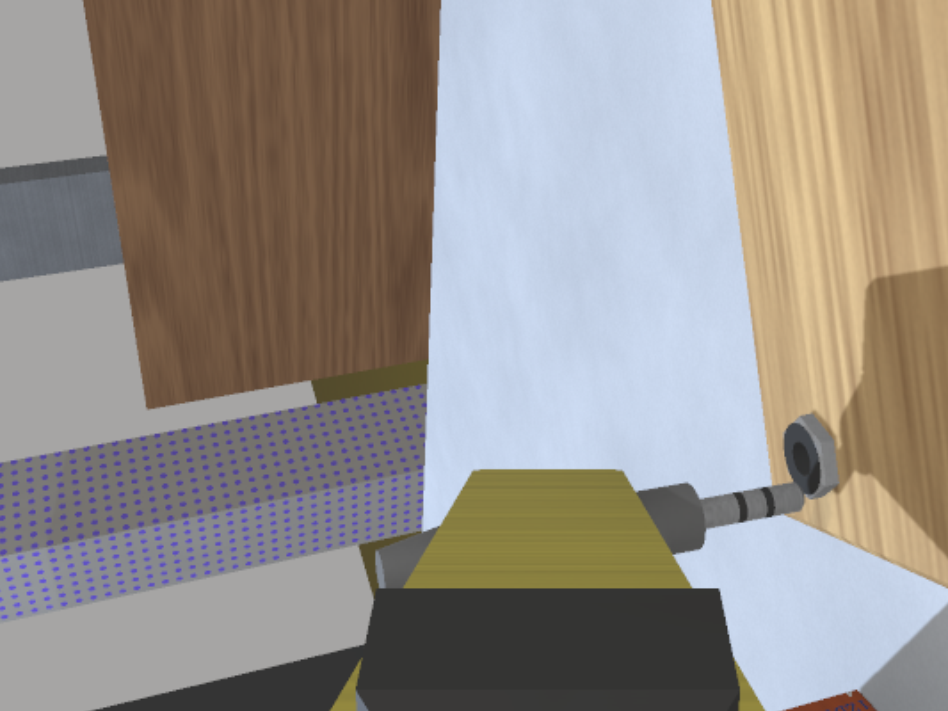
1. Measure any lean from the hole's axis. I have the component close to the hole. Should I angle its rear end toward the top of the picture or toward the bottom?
Bottom

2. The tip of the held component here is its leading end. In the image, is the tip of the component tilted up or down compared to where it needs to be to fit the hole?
down

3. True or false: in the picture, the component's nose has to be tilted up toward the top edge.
True

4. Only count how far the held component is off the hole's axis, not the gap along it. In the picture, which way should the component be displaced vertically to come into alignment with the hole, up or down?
Up
